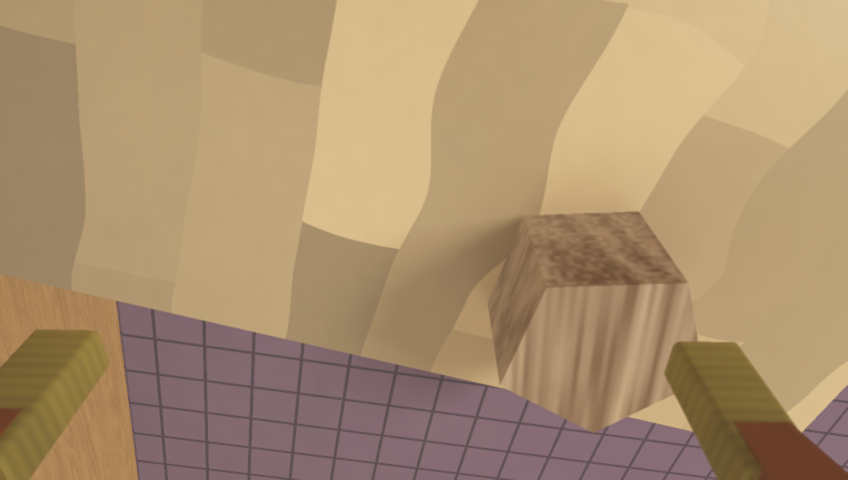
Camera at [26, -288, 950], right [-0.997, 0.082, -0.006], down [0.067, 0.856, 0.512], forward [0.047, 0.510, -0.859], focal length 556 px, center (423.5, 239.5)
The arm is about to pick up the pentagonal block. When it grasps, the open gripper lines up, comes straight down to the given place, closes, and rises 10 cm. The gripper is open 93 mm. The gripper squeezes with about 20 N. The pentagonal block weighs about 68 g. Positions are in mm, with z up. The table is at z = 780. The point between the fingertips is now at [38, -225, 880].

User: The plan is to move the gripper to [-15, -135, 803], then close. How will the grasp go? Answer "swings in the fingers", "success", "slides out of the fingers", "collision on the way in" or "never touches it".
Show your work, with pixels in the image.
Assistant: Open fingertips: [445, 383] and [701, 388]
Their height above the table: 23 mm
Way in: clear.
The fingers overlap it by 20 mm from their tips.
They meet a corner or a slope.
That's too steep for friction to hold.
Answer: slides out of the fingers

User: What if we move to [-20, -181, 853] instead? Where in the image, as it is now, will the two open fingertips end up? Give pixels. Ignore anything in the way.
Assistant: [458, 397] and [841, 404]
